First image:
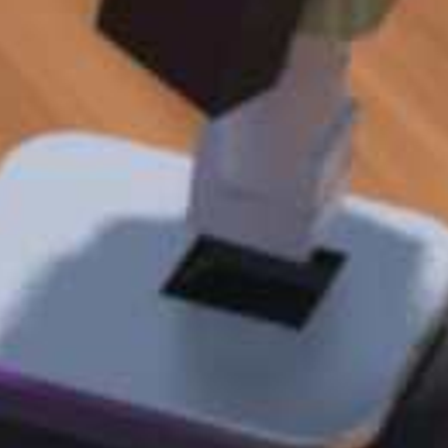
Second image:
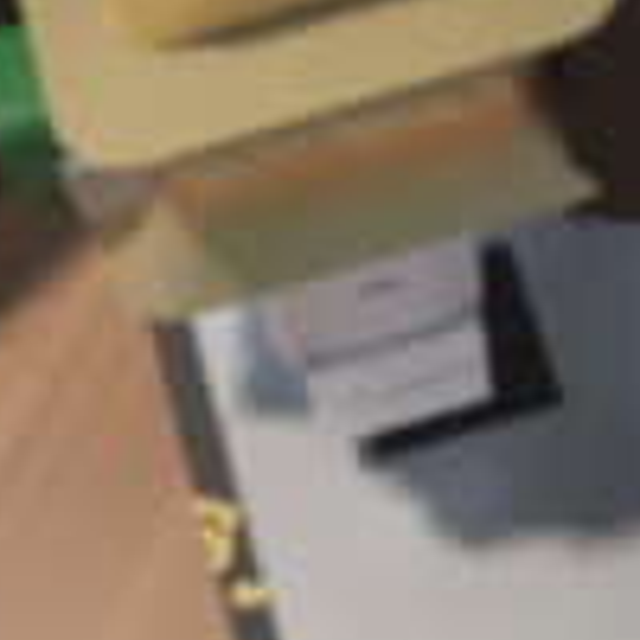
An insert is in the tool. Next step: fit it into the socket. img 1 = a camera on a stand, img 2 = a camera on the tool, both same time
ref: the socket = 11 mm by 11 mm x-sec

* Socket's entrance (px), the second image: (444, 347)
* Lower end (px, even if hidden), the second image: (383, 353)
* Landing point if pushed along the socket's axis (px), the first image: (262, 248)
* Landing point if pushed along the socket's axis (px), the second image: (388, 374)
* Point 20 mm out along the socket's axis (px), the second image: (419, 188)
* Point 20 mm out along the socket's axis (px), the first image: (272, 47)
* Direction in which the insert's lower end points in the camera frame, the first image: [-0.12, 0.84, 0.54]
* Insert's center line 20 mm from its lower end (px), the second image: (347, 170)
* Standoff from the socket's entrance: 3.0 mm
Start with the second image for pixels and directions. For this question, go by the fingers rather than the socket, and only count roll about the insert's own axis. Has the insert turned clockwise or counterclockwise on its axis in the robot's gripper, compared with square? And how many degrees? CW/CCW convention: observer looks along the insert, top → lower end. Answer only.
Counterclockwise, 22°
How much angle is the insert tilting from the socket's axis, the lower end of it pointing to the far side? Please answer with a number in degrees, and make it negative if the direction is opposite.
-3
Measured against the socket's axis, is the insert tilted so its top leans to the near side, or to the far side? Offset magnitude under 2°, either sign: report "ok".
Far side
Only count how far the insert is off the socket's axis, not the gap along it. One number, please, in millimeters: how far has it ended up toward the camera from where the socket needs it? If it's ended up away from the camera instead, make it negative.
+1.0 mm
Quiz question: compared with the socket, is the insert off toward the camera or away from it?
Toward it
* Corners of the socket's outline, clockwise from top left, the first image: (211, 221), (346, 254), (299, 328), (161, 293)
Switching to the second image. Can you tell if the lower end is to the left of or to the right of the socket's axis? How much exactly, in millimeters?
Left, 3.6 mm
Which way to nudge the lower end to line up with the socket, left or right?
Right
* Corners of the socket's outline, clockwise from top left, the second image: (330, 294), (506, 243), (561, 402), (380, 456)
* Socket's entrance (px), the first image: (254, 274)
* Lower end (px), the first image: (265, 214)
